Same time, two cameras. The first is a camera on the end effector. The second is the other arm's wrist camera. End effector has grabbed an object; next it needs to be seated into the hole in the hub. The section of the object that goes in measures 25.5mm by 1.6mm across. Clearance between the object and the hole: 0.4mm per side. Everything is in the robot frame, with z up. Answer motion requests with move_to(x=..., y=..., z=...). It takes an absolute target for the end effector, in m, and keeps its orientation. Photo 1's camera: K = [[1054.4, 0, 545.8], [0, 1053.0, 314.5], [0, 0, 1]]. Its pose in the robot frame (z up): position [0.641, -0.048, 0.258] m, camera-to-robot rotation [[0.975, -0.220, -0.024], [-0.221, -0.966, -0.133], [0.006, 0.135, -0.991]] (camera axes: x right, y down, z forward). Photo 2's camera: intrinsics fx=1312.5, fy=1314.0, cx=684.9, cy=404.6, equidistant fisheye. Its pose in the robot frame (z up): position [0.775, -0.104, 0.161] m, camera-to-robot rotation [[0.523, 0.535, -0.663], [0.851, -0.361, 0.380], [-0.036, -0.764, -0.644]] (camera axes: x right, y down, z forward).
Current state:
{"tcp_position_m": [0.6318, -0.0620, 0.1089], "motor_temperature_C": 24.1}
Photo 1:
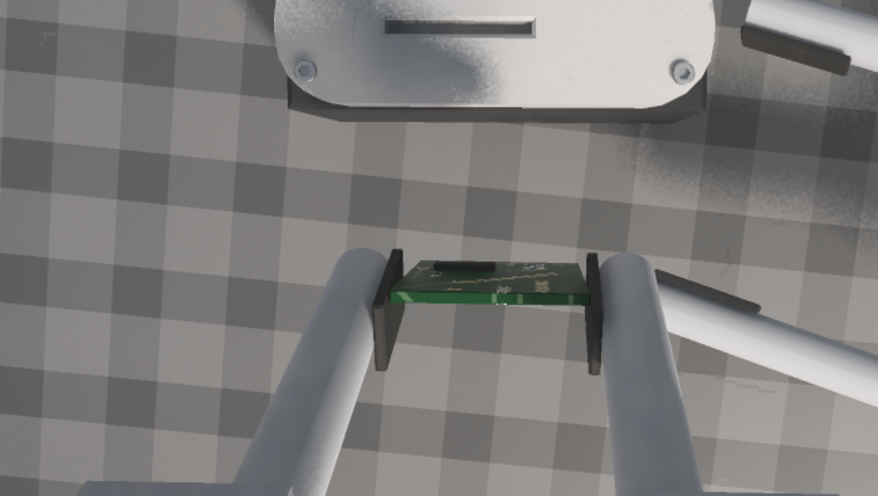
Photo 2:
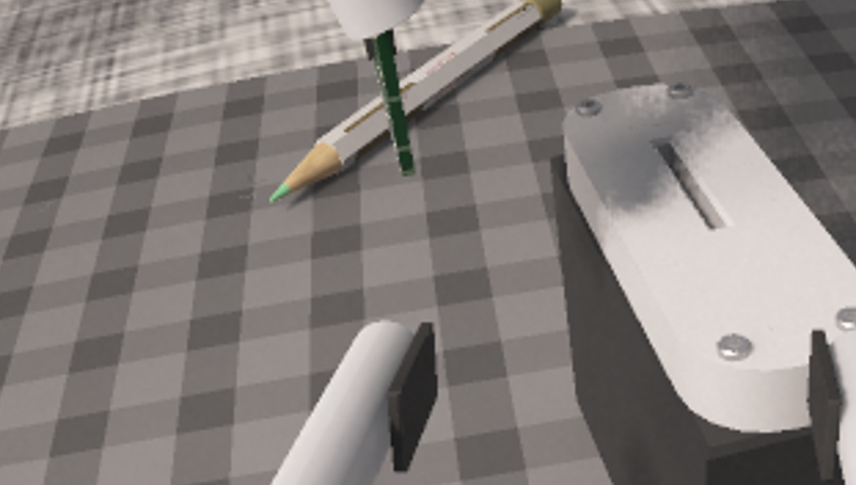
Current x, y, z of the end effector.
[0.6318, -0.0620, 0.1089]
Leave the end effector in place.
move_to(x=0.6318, y=-0.0620, z=0.1089)
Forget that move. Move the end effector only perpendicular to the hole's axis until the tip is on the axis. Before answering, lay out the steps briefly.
Now at [0.6318, -0.0620, 0.1089]
Move by [0.0013, 0.0416, 0.0000]
x: 0.6318 + 0.0013 = 0.6331
y: -0.0620 + 0.0416 = -0.0204
z: 0.1089 + 0.0000 = 0.1089
So: move_to(x=0.6331, y=-0.0204, z=0.1089)
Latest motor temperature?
24.1 C
